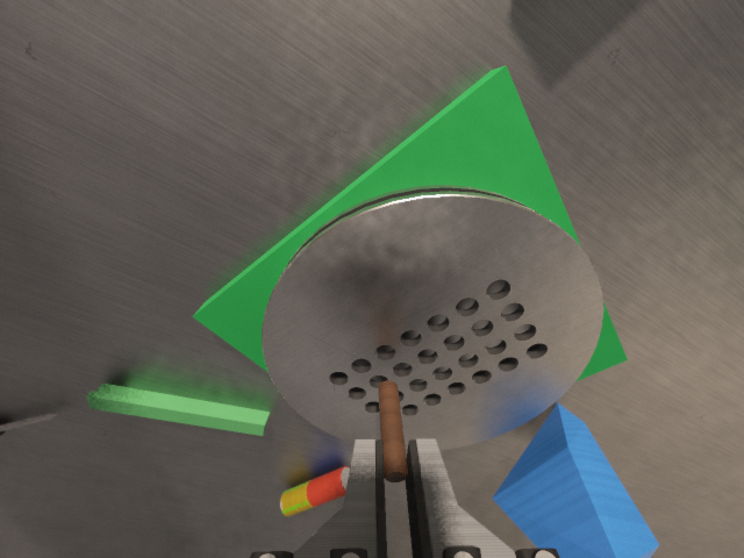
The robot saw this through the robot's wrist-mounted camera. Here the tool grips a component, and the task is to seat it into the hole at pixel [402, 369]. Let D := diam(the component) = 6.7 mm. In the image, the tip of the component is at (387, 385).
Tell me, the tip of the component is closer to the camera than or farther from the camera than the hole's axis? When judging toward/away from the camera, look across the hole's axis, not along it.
Closer
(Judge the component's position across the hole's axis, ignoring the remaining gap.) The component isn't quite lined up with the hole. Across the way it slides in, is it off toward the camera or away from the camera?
toward
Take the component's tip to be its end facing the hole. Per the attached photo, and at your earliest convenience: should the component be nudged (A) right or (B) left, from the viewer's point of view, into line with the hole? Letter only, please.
A
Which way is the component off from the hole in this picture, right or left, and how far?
Left, 6 mm
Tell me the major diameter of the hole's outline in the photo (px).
20
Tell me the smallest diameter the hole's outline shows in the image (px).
14
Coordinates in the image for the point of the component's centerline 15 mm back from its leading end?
(391, 426)
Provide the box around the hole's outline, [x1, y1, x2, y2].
[392, 362, 412, 376]
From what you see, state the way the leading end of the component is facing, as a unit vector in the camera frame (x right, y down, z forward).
[-0.03, -0.52, 0.86]
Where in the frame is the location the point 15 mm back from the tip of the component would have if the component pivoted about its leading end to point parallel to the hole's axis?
(390, 426)
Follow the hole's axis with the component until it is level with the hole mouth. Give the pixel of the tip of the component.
(386, 369)
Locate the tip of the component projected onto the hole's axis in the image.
(404, 386)
